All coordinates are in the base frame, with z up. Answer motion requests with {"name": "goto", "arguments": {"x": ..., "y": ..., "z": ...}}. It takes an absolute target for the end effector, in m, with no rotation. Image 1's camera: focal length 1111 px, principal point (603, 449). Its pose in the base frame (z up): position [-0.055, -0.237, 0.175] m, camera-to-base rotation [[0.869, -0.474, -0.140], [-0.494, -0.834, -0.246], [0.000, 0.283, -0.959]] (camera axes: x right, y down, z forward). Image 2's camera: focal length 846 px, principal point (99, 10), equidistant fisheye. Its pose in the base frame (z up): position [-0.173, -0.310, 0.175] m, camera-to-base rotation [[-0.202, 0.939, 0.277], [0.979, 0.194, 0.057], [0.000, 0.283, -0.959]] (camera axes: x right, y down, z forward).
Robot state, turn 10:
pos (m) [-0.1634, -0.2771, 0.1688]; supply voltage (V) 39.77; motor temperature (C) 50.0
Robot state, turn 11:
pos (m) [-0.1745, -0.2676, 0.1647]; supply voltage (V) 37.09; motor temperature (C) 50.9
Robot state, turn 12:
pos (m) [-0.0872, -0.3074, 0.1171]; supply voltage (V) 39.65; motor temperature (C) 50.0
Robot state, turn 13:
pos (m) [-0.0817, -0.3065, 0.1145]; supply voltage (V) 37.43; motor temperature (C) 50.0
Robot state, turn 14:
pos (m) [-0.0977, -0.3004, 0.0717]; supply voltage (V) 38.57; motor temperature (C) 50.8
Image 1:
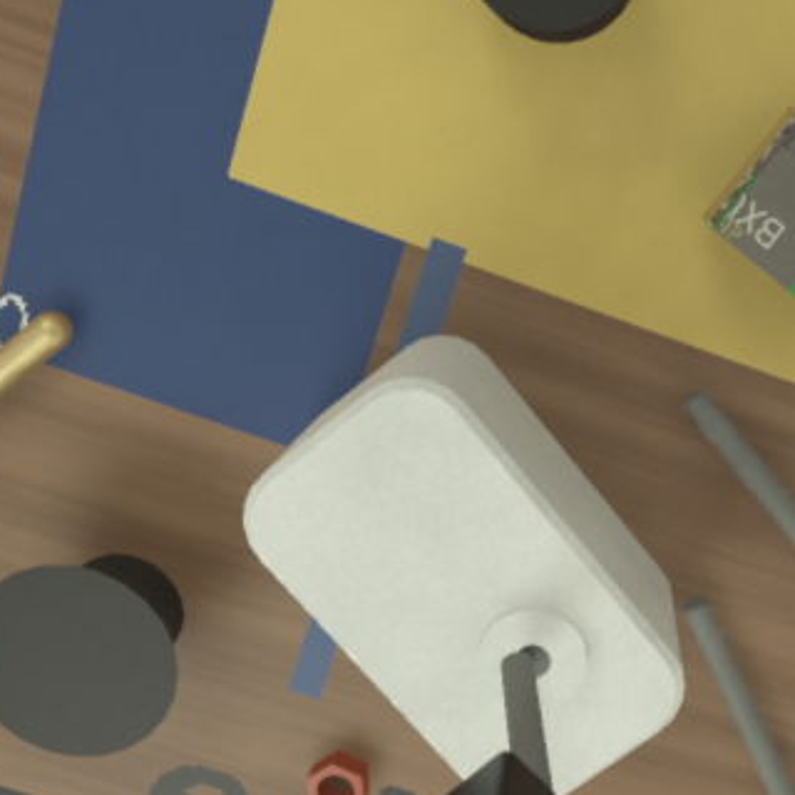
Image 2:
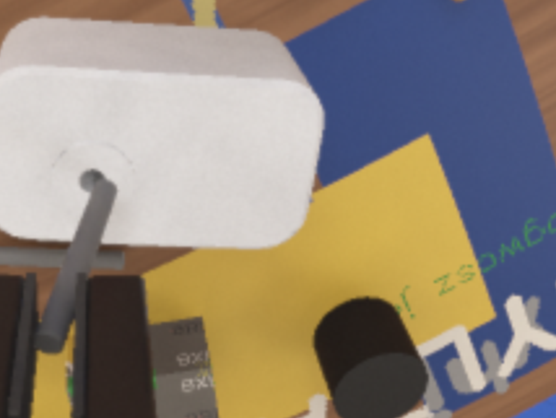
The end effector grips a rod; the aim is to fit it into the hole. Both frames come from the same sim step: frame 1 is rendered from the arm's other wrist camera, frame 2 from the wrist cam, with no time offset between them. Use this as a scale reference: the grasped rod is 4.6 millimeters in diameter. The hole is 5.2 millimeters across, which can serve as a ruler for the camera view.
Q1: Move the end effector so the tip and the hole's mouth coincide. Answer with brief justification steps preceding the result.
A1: Now at [-0.0977, -0.3004, 0.0717]
Move by [0.0009, -0.0023, -0.0037]
x: -0.0977 + 0.0009 = -0.0968
y: -0.3004 - 0.0023 = -0.3027
z: 0.0717 - 0.0037 = 0.0680
Answer: {"name": "goto", "arguments": {"x": -0.0968, "y": -0.3027, "z": 0.0680}}
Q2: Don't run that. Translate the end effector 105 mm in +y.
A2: {"name": "goto", "arguments": {"x": -0.0977, "y": -0.1954, "z": 0.0717}}
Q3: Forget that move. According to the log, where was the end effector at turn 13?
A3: [-0.0817, -0.3065, 0.1145]
